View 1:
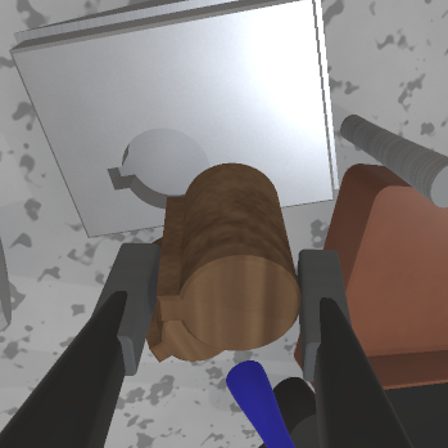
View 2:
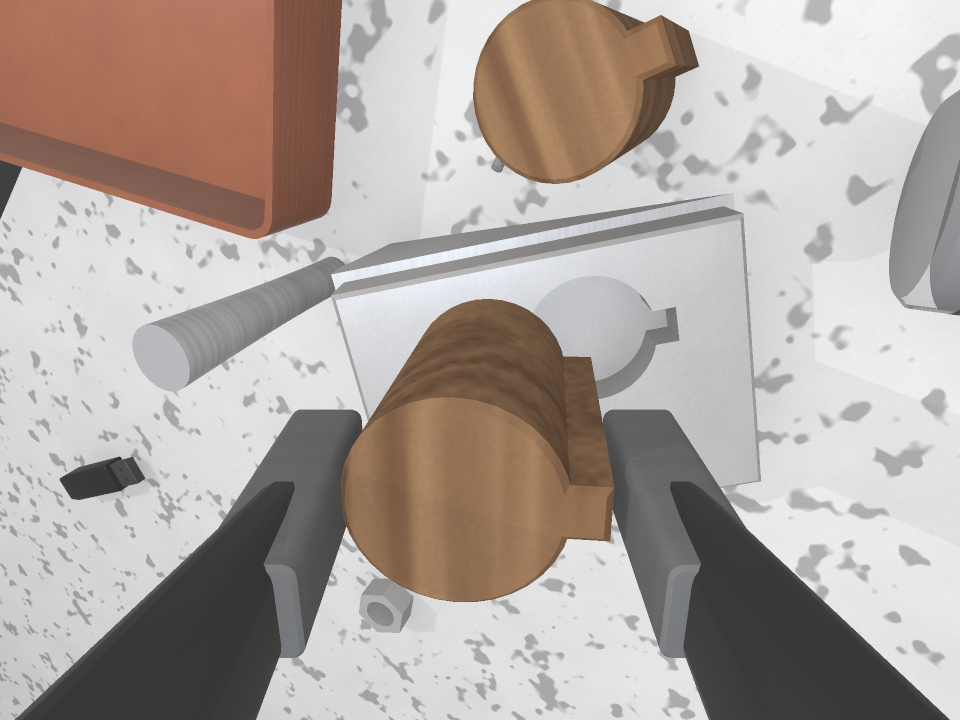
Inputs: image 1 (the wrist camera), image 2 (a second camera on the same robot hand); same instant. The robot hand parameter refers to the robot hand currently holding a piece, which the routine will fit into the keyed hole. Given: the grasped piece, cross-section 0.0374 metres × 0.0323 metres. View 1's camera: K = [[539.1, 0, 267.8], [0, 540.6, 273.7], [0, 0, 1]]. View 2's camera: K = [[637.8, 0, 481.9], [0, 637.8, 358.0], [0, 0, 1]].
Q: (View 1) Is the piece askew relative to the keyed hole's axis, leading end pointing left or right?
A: left
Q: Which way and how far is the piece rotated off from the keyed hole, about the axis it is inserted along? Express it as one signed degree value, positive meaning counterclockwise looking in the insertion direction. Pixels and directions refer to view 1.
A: -12°
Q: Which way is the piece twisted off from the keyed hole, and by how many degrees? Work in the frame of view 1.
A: Clockwise, 12°
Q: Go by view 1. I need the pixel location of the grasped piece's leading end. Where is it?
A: [231, 205]
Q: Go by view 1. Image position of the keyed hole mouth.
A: [166, 170]
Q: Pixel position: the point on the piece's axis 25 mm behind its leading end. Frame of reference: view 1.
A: [235, 246]
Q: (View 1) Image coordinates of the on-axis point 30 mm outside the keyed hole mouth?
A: [154, 209]
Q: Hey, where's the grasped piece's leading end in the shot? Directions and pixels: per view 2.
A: [489, 370]
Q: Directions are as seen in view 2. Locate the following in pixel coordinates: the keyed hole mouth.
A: [591, 340]
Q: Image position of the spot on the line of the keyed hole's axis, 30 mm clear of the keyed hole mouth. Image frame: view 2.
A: [611, 385]
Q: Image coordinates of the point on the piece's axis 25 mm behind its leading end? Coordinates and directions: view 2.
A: [477, 419]
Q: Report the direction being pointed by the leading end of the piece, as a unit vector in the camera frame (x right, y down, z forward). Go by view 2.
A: [0.10, -0.33, 0.94]
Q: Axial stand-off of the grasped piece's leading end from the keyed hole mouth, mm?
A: 24.1 mm
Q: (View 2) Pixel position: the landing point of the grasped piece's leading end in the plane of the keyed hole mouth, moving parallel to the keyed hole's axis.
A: [490, 336]
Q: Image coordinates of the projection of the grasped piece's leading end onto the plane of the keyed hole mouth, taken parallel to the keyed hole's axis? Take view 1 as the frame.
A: [234, 174]
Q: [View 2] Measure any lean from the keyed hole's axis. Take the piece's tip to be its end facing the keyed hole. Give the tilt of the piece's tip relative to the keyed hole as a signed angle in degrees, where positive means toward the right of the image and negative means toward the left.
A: +4°
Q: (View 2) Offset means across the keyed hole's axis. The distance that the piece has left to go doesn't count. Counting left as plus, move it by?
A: -24.3 mm
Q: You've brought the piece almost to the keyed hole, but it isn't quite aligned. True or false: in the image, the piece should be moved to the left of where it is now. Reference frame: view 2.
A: False
